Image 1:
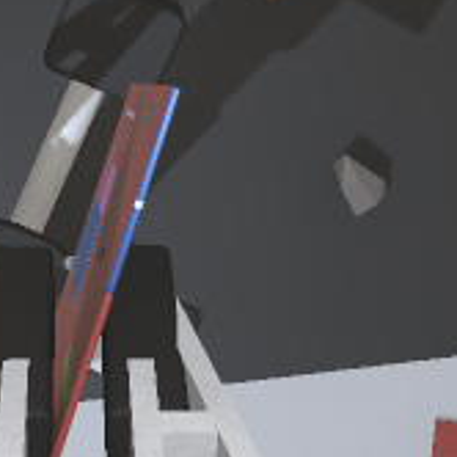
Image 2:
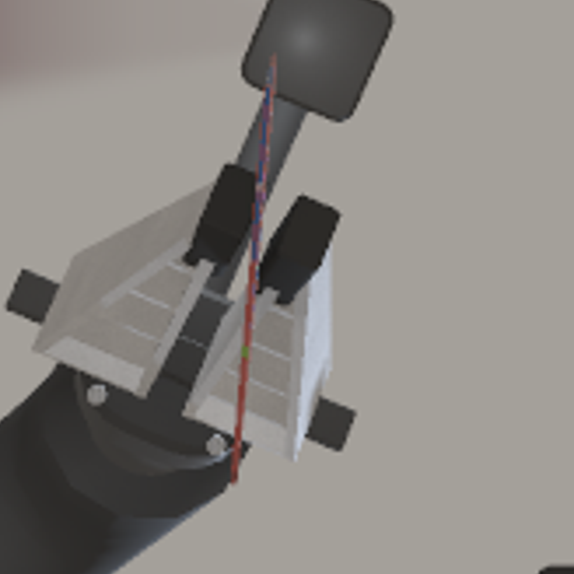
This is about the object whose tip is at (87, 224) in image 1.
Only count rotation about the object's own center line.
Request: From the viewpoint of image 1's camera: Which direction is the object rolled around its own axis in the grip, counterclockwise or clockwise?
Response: Clockwise
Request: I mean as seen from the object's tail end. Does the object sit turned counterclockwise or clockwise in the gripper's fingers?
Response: Clockwise
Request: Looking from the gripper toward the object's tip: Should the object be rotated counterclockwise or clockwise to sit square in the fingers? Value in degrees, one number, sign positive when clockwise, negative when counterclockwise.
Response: -19
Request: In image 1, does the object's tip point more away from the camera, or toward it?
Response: Away
